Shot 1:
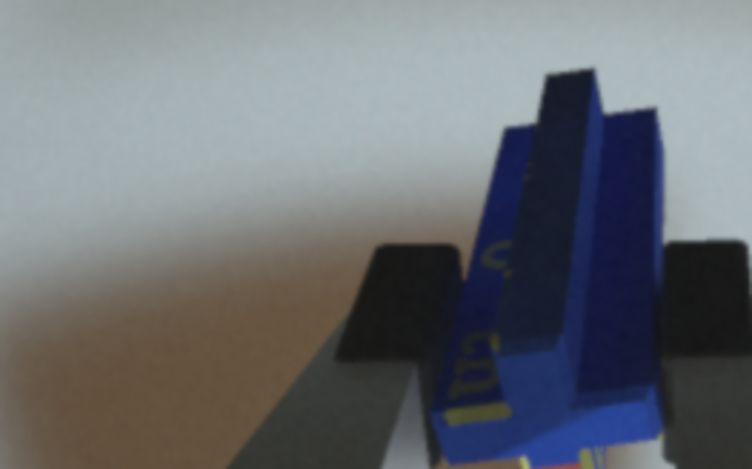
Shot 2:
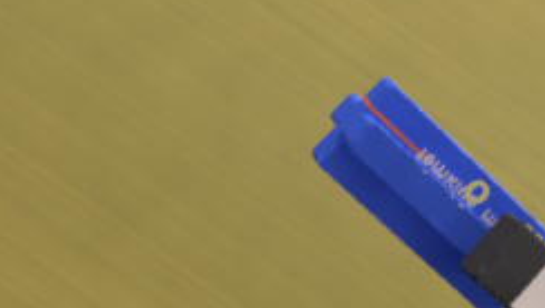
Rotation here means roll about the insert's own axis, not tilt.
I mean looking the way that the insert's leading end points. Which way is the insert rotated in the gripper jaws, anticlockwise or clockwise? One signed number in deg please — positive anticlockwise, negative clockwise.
8
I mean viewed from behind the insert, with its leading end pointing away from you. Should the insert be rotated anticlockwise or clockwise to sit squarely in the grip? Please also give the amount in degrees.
8° clockwise
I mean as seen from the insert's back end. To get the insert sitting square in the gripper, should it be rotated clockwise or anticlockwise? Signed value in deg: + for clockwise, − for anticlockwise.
8
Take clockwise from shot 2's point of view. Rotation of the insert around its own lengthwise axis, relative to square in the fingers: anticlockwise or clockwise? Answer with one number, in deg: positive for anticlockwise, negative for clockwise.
-8
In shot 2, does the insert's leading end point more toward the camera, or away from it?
Toward
